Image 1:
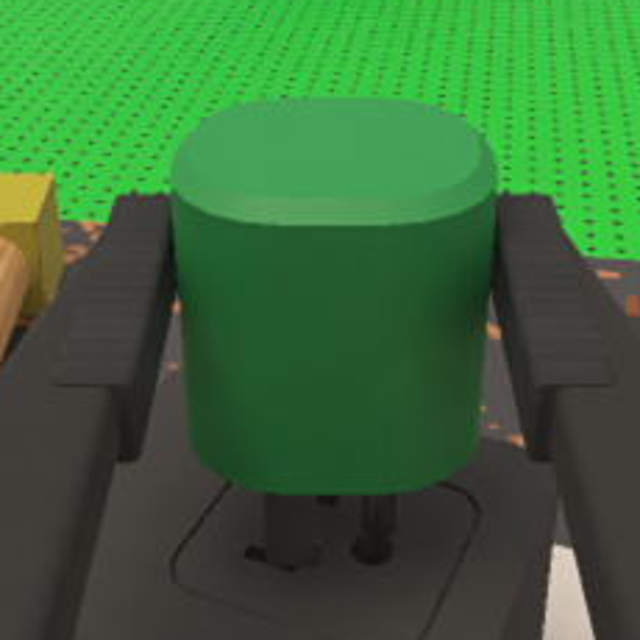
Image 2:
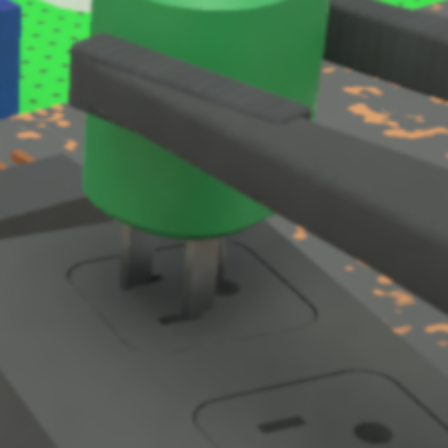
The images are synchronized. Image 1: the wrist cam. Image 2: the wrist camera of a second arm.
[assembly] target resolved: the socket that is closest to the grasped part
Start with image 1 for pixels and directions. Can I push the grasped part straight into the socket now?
Not yet. Roll the grasped part 23° clockwise, as seen from its top. Shift the grasped part 0.6 mm left and 1.3 mm towards the camera. Then guide it straight in.
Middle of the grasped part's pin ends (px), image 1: (333, 528)
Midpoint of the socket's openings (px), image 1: (329, 536)
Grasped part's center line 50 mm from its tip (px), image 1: (333, 181)
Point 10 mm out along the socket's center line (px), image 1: (329, 475)
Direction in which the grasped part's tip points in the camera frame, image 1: [0.00, 0.89, 0.46]
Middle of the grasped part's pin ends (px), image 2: (186, 288)
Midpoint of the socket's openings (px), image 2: (190, 293)
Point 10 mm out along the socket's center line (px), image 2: (195, 237)
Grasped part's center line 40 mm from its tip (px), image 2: (206, 52)
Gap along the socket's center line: 0.2 mm
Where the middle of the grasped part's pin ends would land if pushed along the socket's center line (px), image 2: (186, 289)
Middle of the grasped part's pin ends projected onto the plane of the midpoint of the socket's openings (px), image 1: (333, 529)
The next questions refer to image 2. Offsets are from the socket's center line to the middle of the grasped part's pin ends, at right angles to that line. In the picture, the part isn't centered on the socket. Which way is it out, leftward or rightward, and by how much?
Leftward, 0.7 mm
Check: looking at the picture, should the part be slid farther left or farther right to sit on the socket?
Farther right
